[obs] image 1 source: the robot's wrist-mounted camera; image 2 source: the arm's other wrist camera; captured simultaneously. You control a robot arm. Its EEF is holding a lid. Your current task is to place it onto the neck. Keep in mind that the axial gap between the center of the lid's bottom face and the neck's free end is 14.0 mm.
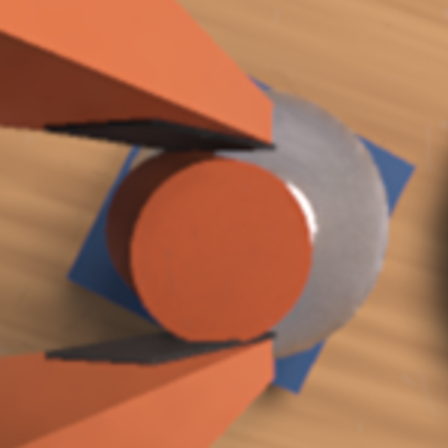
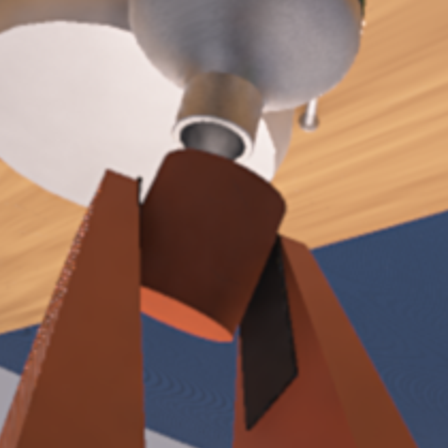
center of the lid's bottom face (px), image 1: (183, 227)
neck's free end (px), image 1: (265, 228)
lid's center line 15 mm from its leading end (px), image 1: (210, 245)
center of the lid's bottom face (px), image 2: (225, 184)
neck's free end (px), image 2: (212, 142)
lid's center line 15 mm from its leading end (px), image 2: (184, 273)
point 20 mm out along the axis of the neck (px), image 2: (185, 243)
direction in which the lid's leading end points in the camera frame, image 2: [0.40, -0.87, 0.28]
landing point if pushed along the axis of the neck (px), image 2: (242, 111)
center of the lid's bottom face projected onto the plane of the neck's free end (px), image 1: (184, 225)
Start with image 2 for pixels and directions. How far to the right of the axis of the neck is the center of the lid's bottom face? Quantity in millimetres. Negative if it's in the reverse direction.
4
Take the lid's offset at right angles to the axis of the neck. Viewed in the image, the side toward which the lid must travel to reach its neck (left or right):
Left
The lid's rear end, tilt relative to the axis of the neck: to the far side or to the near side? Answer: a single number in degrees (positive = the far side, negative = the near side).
10
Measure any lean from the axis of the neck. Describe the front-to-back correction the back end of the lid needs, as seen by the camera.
Leaning toward the camera
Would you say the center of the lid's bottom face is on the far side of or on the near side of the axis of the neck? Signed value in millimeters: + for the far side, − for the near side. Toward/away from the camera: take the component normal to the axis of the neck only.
-11
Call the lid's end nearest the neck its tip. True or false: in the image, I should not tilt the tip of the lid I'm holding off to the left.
False
